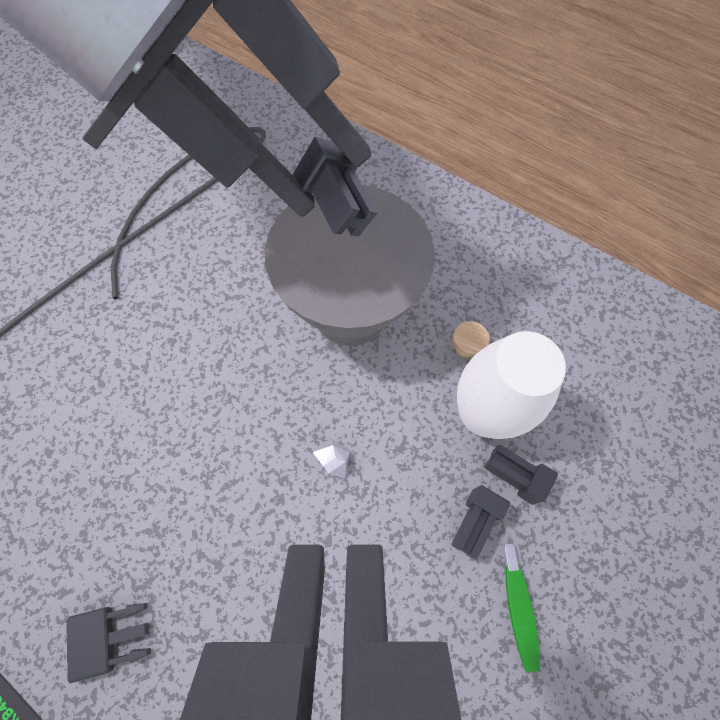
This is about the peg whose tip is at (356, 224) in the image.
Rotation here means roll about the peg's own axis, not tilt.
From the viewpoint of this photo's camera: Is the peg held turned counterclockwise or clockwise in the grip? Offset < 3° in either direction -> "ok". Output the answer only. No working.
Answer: counterclockwise
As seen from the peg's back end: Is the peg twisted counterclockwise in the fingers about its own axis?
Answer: no
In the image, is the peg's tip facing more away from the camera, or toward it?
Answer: toward
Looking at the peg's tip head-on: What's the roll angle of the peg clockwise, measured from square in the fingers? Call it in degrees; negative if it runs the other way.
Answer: -20
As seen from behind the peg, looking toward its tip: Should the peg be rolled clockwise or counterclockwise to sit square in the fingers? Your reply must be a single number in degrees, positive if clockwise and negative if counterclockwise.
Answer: -20
